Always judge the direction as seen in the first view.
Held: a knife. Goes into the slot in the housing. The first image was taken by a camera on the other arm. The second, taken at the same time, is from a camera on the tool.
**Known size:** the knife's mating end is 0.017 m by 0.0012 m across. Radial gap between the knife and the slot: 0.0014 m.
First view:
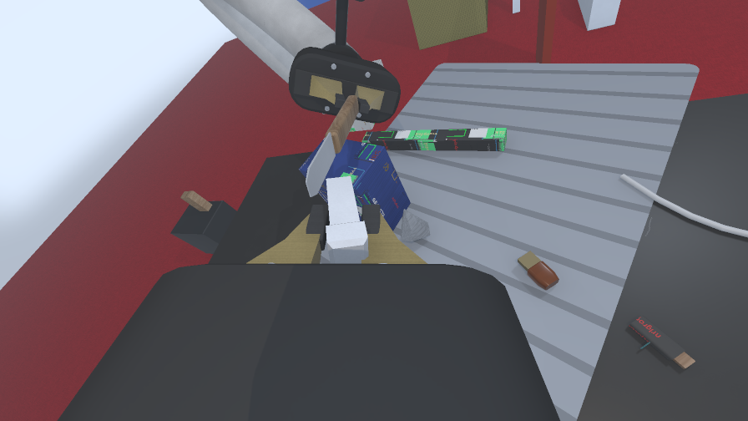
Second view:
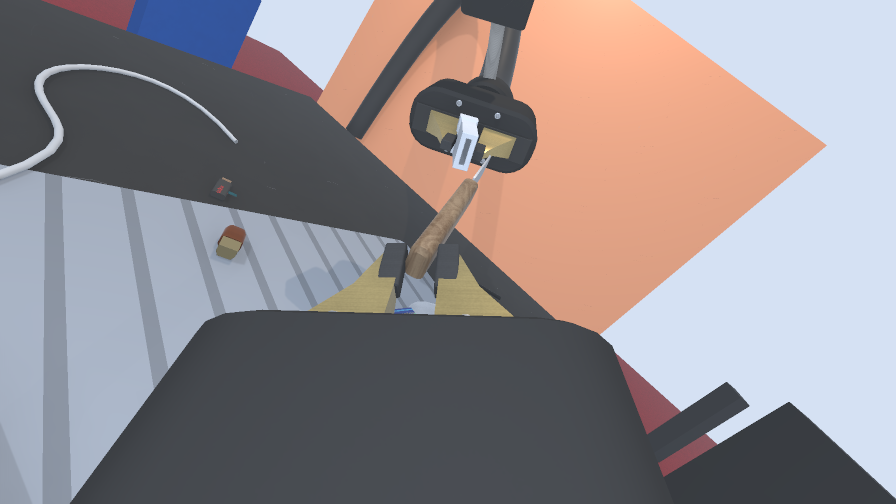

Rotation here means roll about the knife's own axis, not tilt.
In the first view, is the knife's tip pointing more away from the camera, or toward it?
Toward
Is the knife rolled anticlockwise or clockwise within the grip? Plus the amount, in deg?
22 degrees anticlockwise
